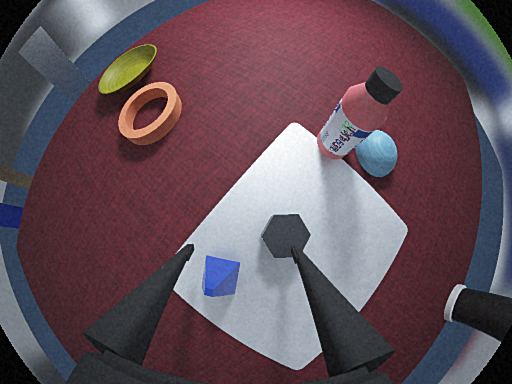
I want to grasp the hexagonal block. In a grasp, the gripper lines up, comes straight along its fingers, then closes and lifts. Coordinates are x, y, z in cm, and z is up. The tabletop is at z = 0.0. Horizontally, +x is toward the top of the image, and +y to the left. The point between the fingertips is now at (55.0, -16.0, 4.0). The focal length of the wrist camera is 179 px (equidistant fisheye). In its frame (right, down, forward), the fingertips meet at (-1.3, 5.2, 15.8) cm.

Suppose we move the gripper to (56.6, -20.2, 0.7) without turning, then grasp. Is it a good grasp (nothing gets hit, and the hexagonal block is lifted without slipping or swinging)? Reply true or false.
true

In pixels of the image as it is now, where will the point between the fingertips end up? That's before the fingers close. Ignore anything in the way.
(281, 230)

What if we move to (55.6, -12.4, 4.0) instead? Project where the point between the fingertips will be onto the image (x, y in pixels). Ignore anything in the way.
(204, 242)

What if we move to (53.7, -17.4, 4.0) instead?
(257, 262)

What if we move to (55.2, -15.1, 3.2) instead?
(232, 245)
